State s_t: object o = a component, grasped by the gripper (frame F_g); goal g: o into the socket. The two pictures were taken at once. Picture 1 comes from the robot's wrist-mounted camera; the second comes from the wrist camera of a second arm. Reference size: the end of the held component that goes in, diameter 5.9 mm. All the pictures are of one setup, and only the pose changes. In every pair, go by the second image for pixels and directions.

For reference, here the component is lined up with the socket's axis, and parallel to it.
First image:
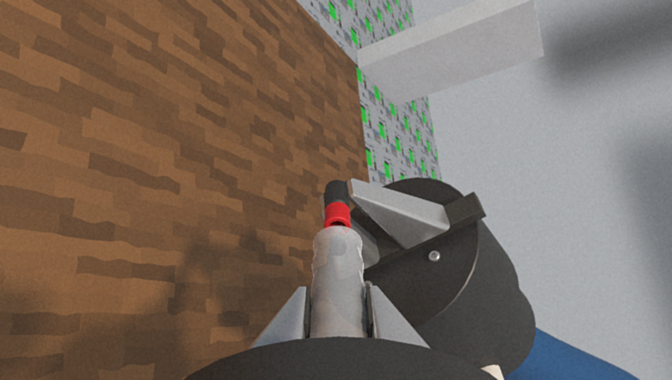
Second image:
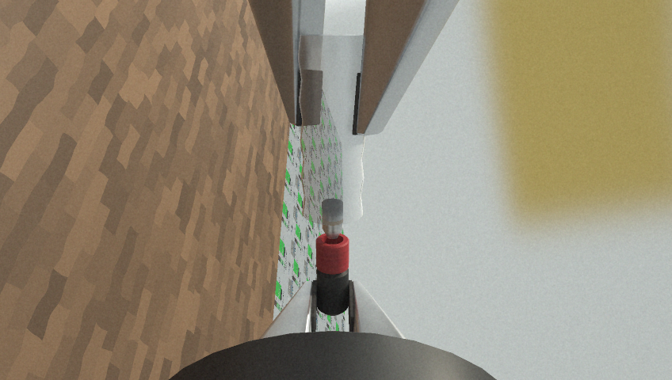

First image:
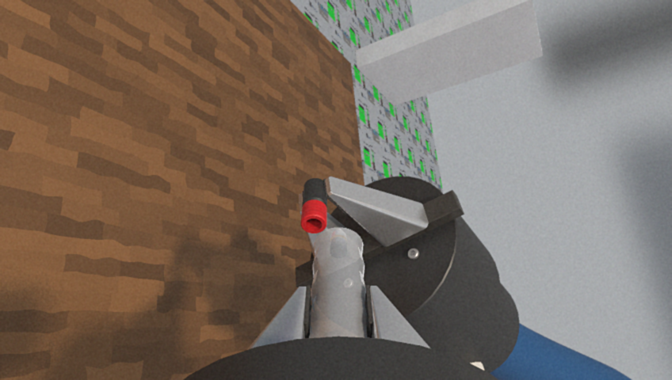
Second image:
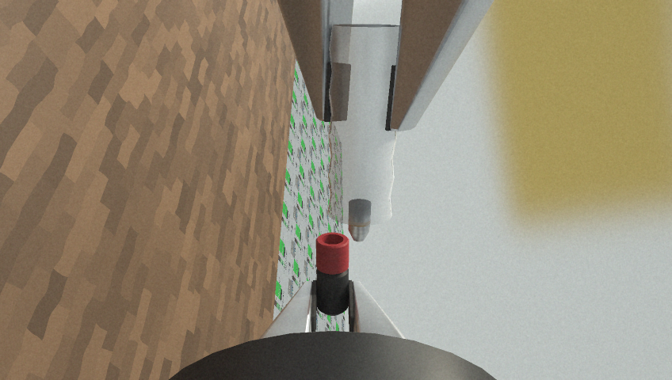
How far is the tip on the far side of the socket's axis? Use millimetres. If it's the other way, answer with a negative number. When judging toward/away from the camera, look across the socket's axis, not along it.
-6

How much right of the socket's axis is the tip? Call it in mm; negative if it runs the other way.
+7

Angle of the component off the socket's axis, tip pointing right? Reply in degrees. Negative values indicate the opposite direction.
-0.7

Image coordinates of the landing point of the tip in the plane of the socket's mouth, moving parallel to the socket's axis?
(358, 248)
